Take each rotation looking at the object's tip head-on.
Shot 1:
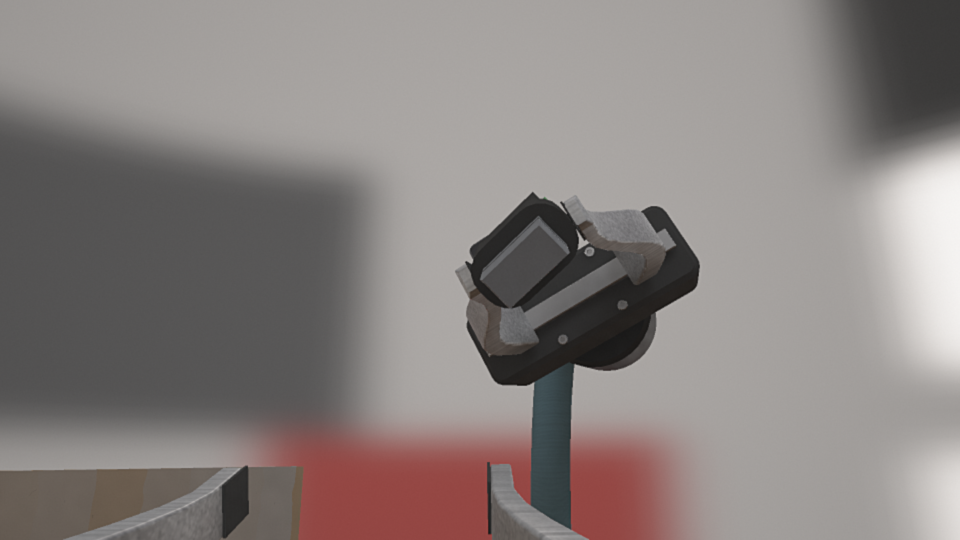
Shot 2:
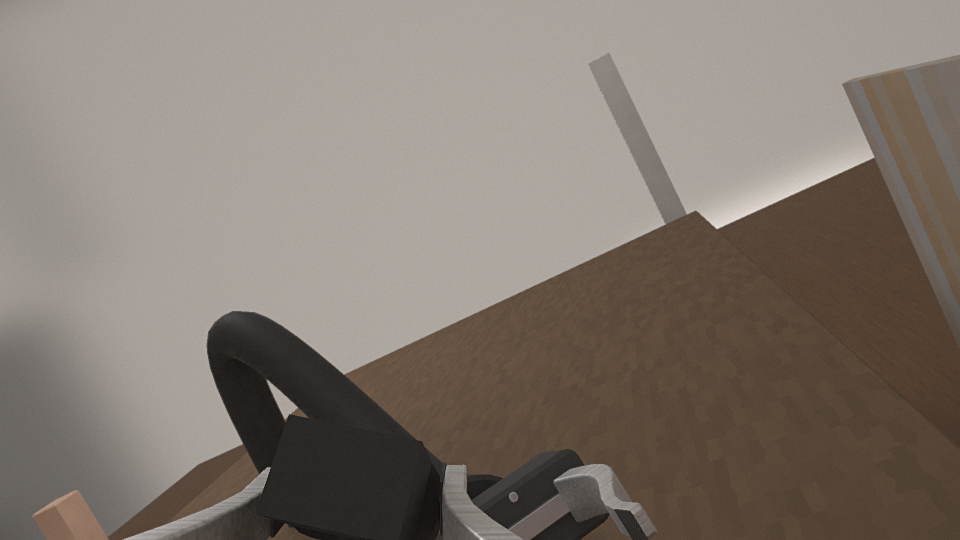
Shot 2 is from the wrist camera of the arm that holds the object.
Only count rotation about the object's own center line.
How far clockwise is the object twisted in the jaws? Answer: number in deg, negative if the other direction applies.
-12
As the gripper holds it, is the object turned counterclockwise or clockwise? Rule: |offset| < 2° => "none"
counterclockwise
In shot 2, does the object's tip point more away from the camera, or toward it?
away
